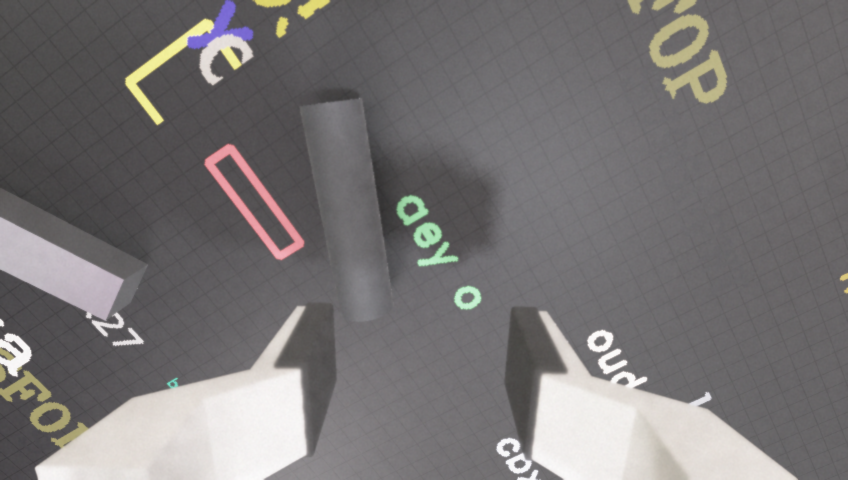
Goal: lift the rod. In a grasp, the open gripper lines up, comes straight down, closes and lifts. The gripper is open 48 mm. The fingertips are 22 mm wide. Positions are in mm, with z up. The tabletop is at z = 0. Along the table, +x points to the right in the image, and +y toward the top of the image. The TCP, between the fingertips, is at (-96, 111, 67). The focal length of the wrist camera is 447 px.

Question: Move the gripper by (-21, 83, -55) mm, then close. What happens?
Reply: The fingers miss it, and close on air.

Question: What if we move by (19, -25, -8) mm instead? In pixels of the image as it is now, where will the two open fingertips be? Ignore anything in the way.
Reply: (405, 399) and (558, 402)

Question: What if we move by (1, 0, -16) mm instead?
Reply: (349, 315) and (502, 318)

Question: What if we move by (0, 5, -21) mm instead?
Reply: (345, 295) and (495, 298)

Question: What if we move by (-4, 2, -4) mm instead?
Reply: (325, 330) and (492, 334)
